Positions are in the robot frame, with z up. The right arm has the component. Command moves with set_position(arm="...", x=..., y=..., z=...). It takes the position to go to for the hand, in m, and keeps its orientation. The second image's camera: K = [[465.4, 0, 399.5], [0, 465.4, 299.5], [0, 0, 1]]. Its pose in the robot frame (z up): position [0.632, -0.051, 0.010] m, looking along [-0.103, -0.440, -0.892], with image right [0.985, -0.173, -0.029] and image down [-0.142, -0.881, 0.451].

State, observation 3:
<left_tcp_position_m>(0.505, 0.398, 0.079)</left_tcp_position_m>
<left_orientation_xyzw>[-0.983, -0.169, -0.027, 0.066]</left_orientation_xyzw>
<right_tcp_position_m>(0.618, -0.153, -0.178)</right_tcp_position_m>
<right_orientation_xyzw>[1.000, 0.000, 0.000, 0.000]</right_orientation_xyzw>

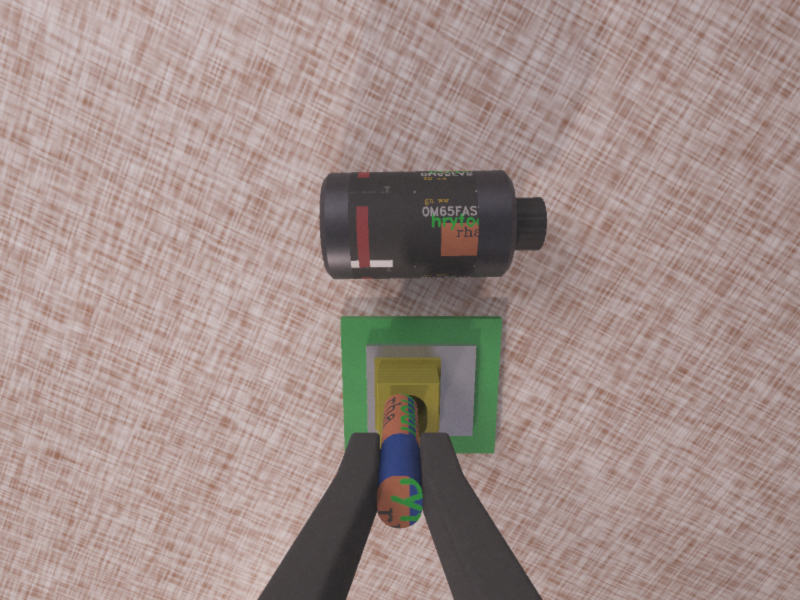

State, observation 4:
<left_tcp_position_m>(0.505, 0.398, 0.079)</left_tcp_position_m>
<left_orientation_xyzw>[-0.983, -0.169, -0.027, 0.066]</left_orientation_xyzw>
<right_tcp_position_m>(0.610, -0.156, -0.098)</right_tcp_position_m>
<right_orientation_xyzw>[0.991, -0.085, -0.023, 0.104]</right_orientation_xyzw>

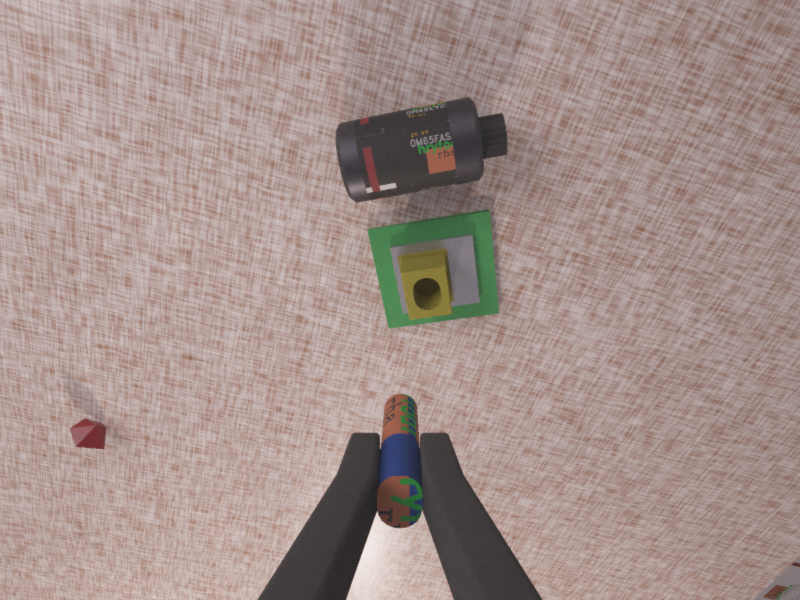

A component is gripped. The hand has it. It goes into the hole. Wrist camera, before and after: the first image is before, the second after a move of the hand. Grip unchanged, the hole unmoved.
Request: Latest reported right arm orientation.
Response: [0.991, -0.085, -0.023, 0.104]

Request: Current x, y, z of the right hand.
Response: (0.610, -0.156, -0.098)

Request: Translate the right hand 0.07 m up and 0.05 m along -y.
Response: set_position(arm="right", x=0.610, y=-0.206, z=-0.028)
